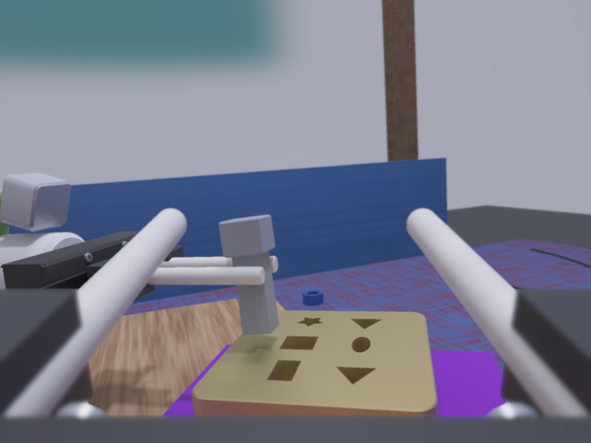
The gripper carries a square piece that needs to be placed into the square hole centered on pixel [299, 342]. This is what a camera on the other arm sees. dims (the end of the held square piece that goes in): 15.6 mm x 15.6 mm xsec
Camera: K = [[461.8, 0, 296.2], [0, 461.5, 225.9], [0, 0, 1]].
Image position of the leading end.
[261, 329]
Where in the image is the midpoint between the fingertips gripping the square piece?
[269, 269]
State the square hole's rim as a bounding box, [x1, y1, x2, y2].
[279, 335, 318, 349]
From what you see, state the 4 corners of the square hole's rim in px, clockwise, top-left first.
[287, 335], [318, 336], [312, 349], [279, 348]
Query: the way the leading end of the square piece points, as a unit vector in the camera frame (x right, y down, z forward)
[0.14, 0.99, 0.06]
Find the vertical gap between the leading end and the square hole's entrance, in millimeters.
7.6 mm
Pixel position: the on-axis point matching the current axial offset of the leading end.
[298, 329]
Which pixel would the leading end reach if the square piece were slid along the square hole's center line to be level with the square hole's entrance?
[262, 343]
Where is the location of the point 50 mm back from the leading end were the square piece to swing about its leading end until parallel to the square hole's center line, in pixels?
[254, 238]
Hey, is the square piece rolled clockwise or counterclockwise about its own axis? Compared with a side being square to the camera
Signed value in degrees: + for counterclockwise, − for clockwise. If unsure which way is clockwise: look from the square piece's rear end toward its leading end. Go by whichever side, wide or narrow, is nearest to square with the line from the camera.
-20
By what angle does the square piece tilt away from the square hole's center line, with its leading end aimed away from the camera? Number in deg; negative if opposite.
-5
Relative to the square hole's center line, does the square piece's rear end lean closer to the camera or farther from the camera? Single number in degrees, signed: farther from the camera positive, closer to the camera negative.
5
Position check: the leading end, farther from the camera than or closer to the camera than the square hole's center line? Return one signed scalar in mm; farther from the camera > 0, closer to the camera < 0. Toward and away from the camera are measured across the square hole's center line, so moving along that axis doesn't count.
3.6
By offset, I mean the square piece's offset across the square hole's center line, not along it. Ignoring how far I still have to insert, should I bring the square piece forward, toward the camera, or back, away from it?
I should bring it forward.
